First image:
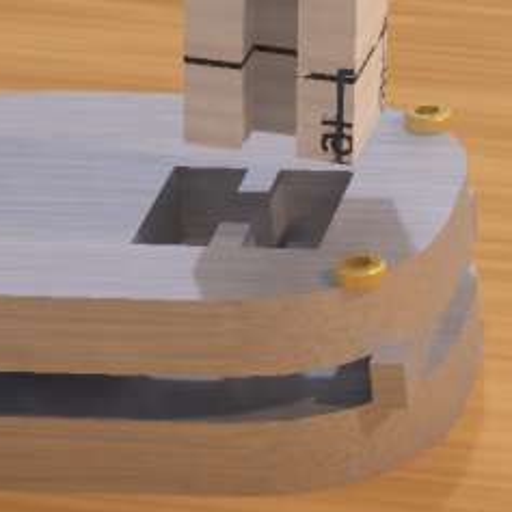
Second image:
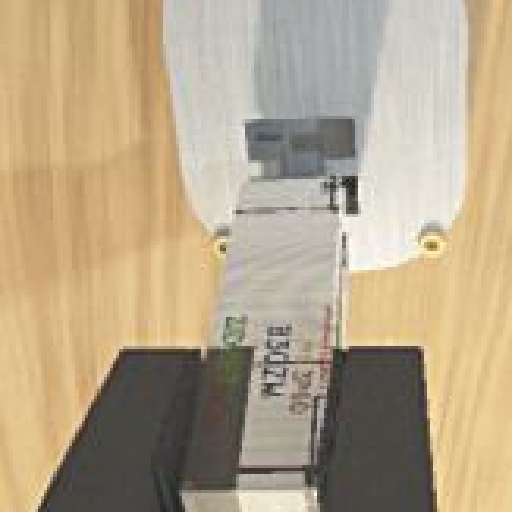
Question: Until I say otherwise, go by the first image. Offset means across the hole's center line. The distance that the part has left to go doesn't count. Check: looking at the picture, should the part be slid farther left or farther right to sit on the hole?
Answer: Farther left

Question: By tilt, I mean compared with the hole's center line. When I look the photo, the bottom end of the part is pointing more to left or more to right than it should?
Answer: left

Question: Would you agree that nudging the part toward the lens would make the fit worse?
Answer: Yes

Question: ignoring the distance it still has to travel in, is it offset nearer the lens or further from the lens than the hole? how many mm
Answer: nearer the lens, 1.4 mm
